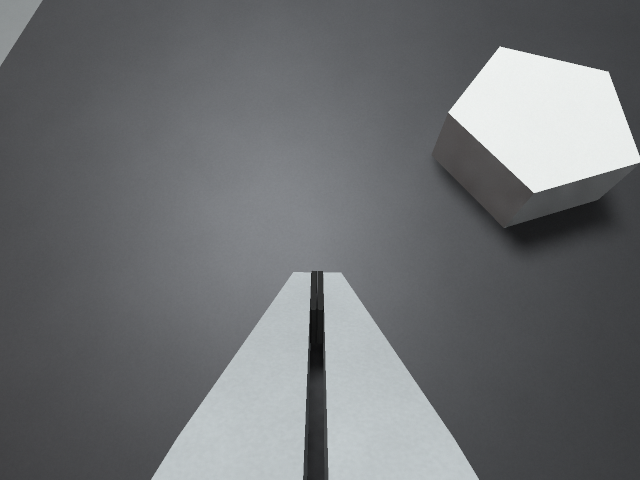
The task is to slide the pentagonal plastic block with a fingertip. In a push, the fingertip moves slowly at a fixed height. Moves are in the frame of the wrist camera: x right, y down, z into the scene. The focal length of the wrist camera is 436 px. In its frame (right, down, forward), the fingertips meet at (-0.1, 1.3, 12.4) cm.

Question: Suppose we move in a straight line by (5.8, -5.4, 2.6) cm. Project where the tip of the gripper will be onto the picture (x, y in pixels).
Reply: (487, 121)

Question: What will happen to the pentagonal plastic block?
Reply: It slides, and turns clockwise by about 25° (seen from above).
